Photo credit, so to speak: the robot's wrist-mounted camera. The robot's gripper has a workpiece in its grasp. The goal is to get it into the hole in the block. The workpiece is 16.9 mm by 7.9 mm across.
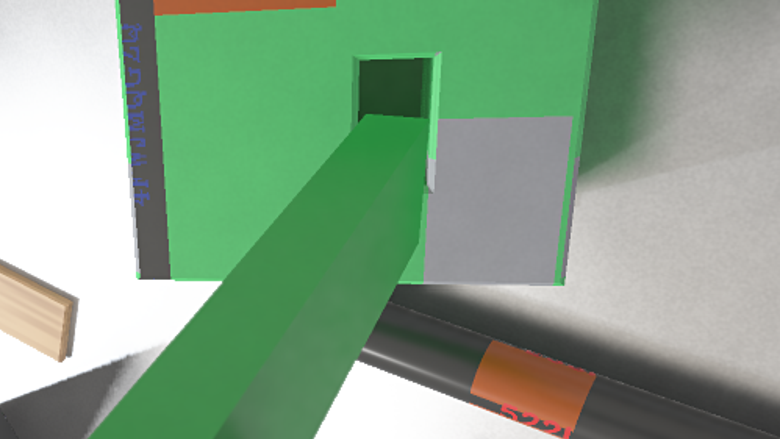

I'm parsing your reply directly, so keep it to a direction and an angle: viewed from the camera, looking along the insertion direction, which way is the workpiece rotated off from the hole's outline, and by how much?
clockwise 2.0°
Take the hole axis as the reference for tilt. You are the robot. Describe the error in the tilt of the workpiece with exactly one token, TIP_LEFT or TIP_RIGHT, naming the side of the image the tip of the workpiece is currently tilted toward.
TIP_RIGHT
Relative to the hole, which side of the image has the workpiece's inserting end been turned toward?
Right
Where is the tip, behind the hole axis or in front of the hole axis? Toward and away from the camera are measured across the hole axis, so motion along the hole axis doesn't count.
Behind
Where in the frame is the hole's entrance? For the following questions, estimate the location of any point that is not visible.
[394, 125]
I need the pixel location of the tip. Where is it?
[392, 179]
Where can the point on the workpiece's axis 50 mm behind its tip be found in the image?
[272, 360]
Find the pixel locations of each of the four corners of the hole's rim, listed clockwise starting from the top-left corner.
[359, 61], [434, 59], [427, 187], [356, 188]
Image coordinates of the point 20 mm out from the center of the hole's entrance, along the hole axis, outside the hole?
[398, 169]
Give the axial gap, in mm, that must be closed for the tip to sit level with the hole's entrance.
20.8 mm
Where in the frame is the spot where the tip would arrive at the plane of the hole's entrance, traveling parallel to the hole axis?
[389, 132]
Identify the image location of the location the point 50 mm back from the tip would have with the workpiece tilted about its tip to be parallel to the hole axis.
[408, 367]
